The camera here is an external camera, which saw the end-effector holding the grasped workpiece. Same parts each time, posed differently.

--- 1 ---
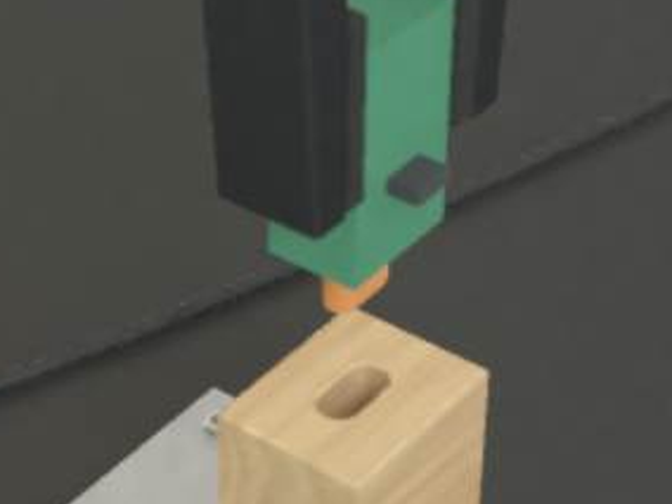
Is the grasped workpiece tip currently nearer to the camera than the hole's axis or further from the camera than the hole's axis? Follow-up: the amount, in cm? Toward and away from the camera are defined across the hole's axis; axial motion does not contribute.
0.00 cm

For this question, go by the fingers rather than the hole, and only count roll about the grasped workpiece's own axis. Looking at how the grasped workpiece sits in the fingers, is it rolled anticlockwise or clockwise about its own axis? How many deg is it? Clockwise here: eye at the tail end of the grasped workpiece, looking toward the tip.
0°

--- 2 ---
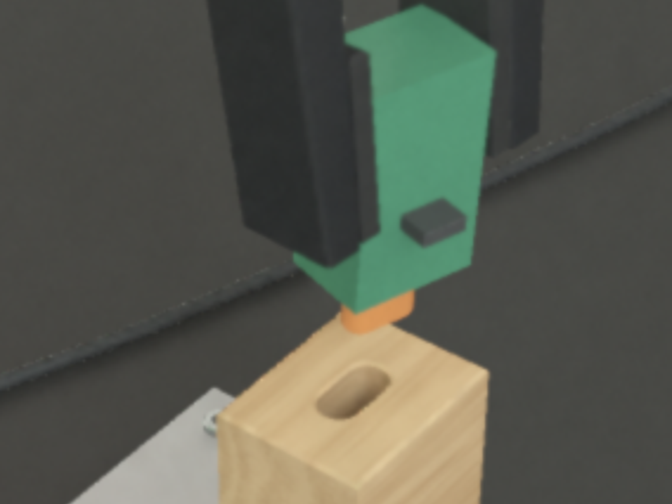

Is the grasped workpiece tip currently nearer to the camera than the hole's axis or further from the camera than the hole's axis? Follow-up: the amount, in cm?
further, 0.39 cm

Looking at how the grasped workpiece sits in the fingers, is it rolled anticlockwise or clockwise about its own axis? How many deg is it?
clockwise, 9°

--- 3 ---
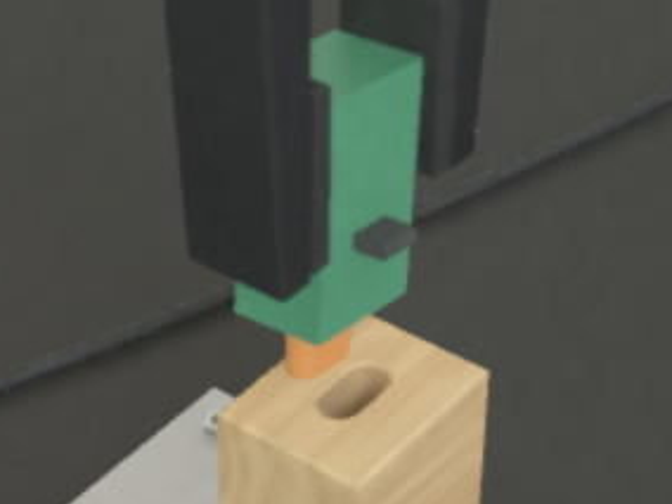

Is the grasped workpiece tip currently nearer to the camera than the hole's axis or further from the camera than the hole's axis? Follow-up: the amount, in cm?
nearer, 0.28 cm

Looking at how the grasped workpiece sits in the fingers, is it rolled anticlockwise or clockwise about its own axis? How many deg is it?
0°

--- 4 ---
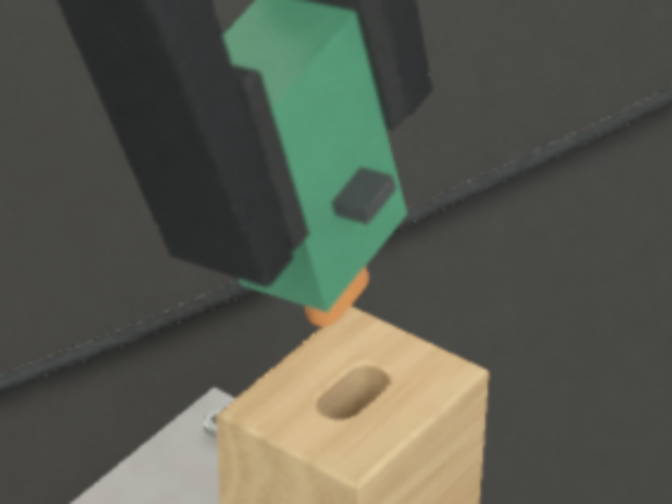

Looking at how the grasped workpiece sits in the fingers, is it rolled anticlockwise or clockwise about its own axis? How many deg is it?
0°

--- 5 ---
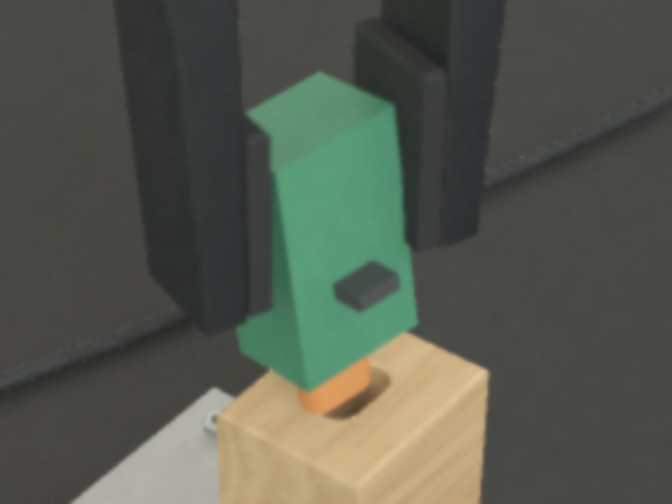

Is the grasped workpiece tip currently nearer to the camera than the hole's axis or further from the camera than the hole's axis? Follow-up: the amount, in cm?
nearer, 0.36 cm

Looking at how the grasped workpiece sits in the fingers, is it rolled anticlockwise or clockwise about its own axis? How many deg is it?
anticlockwise, 10°
